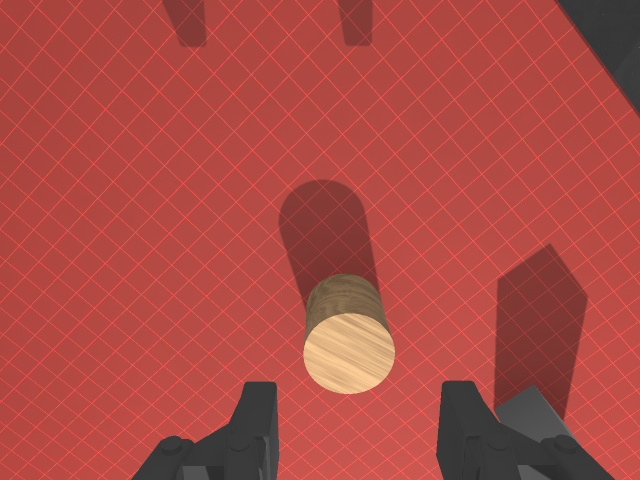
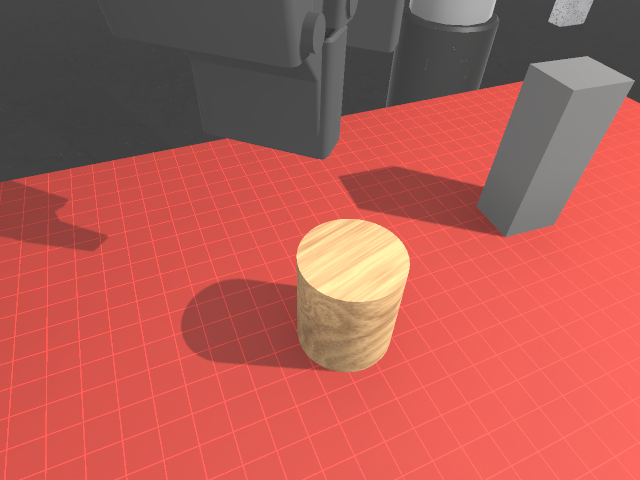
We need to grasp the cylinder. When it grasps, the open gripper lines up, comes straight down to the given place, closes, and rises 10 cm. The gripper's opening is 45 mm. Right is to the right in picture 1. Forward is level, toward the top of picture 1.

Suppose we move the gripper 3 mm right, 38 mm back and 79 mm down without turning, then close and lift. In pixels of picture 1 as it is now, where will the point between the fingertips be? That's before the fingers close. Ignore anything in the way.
(350, 375)

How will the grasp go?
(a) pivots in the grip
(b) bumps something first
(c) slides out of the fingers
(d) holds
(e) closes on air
c

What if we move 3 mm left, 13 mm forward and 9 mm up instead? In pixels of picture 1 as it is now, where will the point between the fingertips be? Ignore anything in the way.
(351, 402)
